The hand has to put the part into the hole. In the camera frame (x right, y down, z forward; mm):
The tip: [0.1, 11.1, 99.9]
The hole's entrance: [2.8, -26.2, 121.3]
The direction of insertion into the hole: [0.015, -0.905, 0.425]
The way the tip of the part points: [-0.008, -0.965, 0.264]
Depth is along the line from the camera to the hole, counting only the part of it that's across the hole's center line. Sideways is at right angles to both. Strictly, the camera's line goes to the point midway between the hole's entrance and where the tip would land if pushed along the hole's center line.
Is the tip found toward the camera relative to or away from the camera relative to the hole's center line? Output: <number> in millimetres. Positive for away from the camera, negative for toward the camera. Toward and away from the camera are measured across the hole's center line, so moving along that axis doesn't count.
-3.5
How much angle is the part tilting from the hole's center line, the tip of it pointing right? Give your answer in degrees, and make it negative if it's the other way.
-1
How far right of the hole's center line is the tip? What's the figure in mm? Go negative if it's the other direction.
-2.0
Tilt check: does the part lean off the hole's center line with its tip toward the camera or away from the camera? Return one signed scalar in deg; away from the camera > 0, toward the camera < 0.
-10
